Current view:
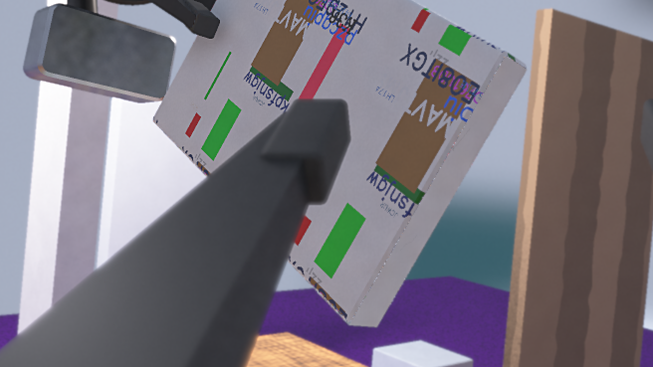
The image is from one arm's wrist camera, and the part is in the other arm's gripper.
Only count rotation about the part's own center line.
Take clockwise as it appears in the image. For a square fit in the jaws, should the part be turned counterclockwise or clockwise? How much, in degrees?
7° counterclockwise
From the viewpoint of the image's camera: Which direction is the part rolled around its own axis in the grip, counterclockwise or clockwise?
clockwise
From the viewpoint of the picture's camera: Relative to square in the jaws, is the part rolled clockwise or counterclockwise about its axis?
clockwise
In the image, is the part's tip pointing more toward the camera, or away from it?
toward
